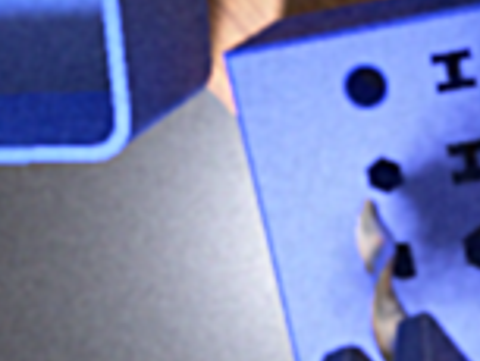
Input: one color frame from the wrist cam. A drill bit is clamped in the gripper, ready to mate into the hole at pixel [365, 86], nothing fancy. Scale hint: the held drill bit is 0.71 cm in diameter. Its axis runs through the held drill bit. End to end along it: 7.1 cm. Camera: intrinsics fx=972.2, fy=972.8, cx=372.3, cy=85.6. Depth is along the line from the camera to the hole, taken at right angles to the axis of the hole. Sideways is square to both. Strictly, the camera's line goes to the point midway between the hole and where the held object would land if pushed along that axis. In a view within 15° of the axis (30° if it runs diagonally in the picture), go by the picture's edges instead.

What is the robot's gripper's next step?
Swing the drill bit's back end 26 deg left and 21 deg towards the camera, pivoting on its leading end. Move the drill bit 1.12 cm left and 1.80 cm towards the camera. Then push it straight in.
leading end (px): [370, 208]
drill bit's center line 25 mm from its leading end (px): [391, 321]
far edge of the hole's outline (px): [356, 104]
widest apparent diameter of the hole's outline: 42 px
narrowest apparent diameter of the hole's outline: 41 px
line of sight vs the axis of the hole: 15 deg
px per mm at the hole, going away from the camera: 5.1
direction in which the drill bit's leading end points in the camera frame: [-0.14, -0.66, 0.74]
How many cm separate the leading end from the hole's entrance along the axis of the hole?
Hard to tell when looking along the axis: roughly 0.40 to 2.30 cm. A look from the side would help.
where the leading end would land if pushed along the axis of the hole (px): [376, 192]
